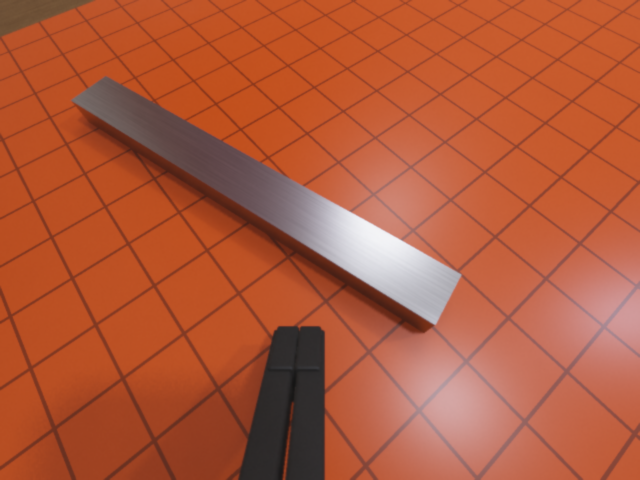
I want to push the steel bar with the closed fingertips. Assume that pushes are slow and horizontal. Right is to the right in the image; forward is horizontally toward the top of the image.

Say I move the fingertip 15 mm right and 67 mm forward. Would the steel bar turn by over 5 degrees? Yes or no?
Yes
